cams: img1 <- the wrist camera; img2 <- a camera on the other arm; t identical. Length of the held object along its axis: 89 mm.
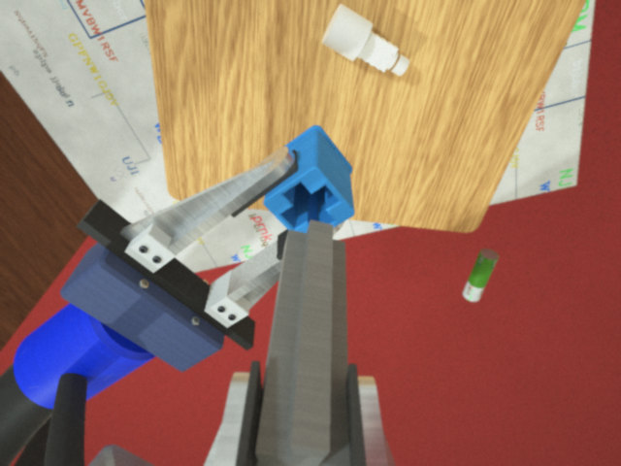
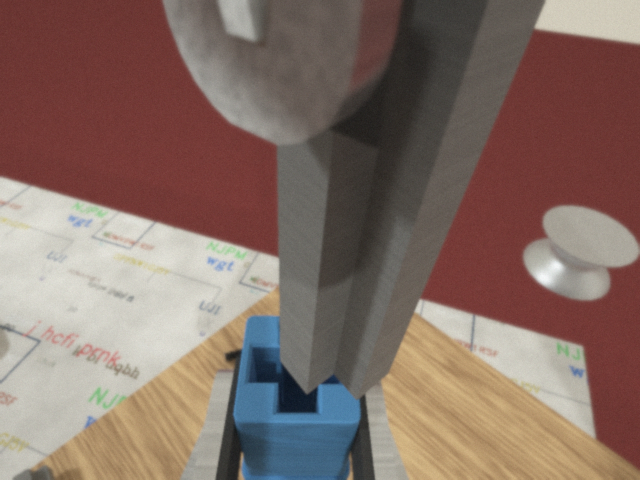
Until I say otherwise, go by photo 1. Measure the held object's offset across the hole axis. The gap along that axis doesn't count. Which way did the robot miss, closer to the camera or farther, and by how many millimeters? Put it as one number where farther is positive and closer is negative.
+8.5 mm
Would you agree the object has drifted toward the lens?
No
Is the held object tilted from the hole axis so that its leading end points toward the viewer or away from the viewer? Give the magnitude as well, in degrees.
2.6° toward
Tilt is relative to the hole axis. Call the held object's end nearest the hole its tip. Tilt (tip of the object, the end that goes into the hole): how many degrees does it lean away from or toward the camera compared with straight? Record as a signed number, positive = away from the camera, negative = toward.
-2.6°
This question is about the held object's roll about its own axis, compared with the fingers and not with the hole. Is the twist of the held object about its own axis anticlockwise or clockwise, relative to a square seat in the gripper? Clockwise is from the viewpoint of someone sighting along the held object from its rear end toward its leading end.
clockwise
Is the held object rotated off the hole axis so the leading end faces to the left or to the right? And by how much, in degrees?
1.9° right
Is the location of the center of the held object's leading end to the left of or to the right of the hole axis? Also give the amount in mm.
2.7 mm right
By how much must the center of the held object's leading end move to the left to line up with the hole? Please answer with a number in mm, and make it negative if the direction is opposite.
+2.7
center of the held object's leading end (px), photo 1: (314, 242)
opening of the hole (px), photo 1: (309, 208)
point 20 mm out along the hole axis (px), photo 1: (308, 236)
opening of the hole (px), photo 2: (298, 363)
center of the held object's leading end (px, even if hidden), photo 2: (335, 348)
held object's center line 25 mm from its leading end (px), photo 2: (347, 283)
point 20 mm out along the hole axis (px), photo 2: (299, 317)
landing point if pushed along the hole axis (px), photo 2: (331, 375)
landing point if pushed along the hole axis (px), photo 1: (315, 224)
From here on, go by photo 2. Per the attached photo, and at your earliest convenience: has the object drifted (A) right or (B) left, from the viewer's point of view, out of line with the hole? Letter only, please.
A
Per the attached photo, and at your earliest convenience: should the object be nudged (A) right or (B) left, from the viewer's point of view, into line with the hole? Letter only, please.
B
